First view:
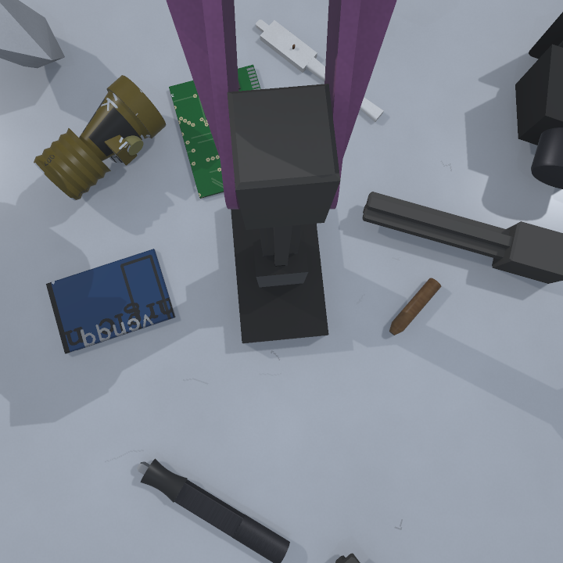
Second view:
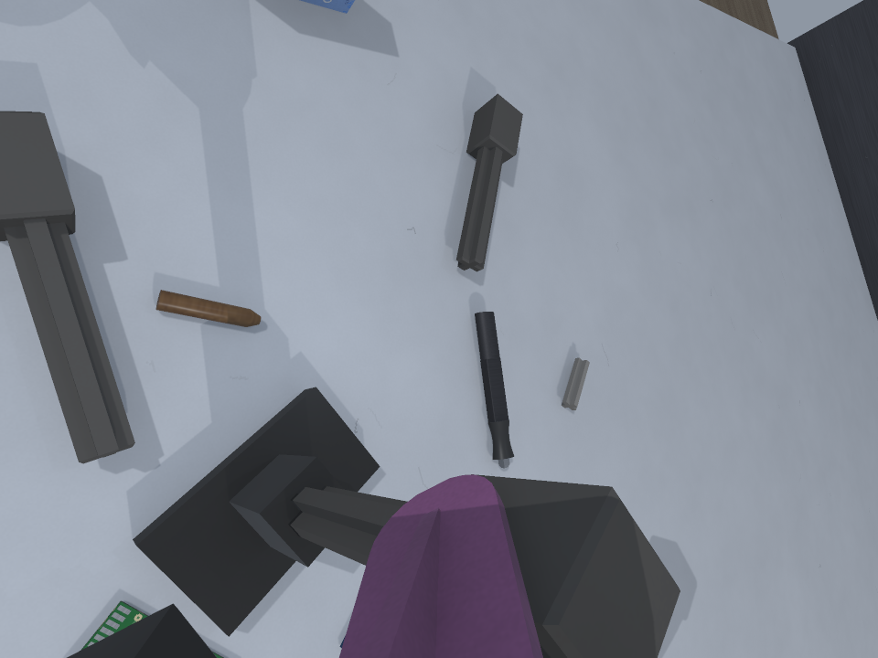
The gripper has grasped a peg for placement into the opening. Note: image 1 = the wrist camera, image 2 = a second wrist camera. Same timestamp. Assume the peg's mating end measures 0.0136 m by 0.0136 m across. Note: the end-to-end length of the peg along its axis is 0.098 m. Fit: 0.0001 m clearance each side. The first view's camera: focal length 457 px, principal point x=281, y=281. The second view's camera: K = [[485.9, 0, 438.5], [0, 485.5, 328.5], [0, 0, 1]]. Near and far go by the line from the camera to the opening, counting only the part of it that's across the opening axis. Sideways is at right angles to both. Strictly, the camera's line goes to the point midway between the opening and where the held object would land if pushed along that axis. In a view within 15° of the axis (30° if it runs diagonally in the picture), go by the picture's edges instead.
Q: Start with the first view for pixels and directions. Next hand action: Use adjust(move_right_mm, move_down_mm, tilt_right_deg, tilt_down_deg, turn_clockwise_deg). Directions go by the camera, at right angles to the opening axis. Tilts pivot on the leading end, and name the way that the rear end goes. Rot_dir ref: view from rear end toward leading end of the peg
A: adjust(0.0, 0.0, 0, 0, 0)
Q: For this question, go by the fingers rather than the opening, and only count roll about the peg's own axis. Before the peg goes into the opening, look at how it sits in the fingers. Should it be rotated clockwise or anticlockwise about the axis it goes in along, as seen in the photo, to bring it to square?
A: It should be rotated clockwise.
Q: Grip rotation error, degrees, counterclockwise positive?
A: +5.5°
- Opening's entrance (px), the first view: x=279, y=248
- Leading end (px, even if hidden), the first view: x=279, y=248
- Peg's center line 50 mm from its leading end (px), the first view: x=280, y=211
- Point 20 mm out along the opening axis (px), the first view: x=280, y=236
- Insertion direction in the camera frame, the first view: [-0.01, 0.14, 0.99]
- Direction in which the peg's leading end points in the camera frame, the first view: [-0.01, 0.14, 0.99]
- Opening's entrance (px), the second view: x=312, y=510
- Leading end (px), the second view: x=313, y=510
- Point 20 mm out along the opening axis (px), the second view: x=343, y=519
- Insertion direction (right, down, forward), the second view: [-0.59, 0.18, 0.79]
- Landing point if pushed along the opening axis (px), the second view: x=312, y=510
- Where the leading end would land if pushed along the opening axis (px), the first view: x=279, y=248
